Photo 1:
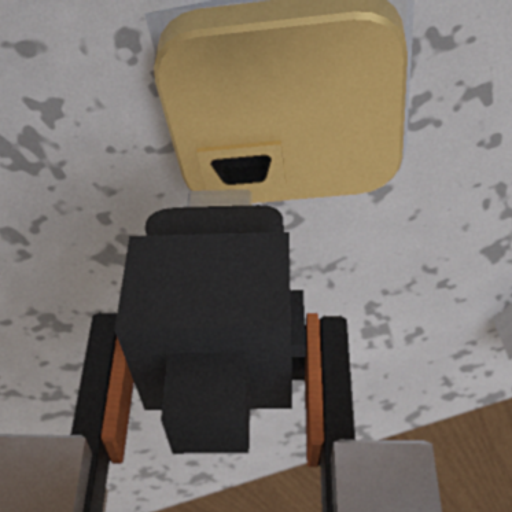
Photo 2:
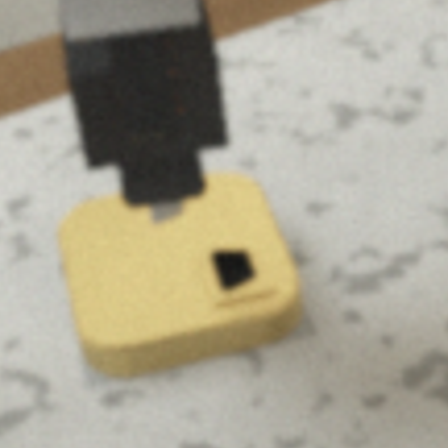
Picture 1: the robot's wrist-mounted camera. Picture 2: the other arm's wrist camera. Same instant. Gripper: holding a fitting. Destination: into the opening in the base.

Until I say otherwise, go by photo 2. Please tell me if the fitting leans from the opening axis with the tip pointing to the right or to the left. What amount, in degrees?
0°
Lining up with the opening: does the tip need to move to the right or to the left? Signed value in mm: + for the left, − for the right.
-13
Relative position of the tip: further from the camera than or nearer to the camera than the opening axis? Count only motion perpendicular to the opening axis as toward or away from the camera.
Nearer
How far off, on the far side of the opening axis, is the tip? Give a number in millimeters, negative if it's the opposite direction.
-4
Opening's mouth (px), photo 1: (242, 170)
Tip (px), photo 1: (221, 201)
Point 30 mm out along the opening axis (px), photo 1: (239, 260)
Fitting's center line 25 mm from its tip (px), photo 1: (215, 291)
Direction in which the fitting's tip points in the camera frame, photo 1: [0.02, -0.82, 0.58]
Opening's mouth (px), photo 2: (233, 267)
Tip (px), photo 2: (166, 204)
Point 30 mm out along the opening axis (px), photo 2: (219, 163)
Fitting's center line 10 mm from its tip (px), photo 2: (159, 167)
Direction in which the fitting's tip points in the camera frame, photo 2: [0.09, 0.76, 0.64]
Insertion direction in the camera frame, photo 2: [0.09, 0.76, 0.64]
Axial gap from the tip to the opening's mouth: 24 mm
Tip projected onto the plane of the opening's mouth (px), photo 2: (180, 286)
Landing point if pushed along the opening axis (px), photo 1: (225, 130)
